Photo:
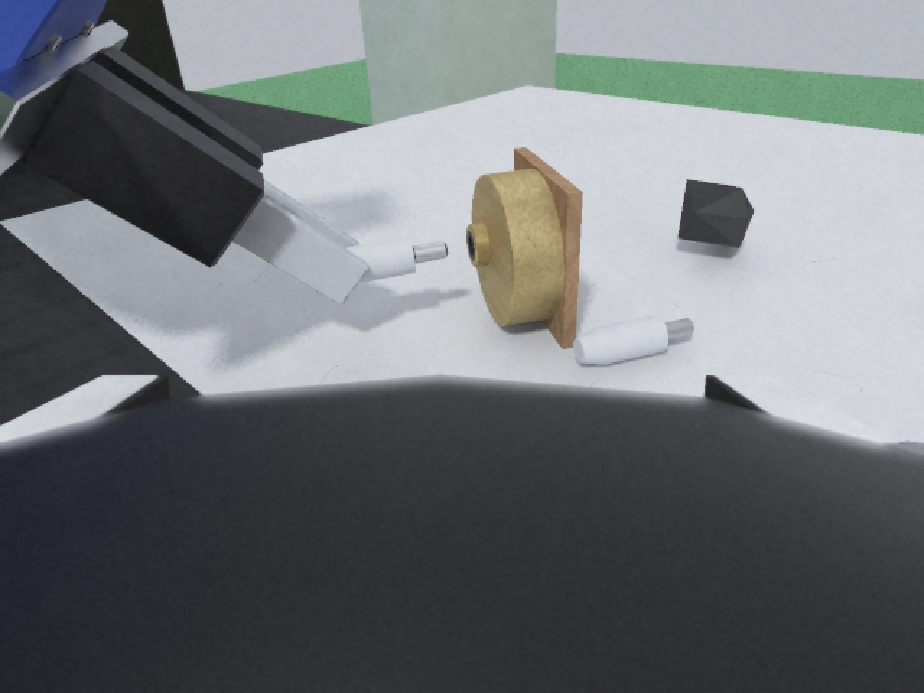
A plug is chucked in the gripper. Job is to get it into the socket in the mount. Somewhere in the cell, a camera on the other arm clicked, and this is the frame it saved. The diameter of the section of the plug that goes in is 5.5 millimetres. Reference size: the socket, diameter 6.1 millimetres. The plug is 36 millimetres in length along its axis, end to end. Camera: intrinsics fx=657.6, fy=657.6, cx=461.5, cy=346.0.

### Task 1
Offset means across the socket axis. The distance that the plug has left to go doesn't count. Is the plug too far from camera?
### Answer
No
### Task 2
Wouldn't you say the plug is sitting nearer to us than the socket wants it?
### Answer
Yes
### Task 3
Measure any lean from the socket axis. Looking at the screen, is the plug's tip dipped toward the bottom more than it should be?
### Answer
No
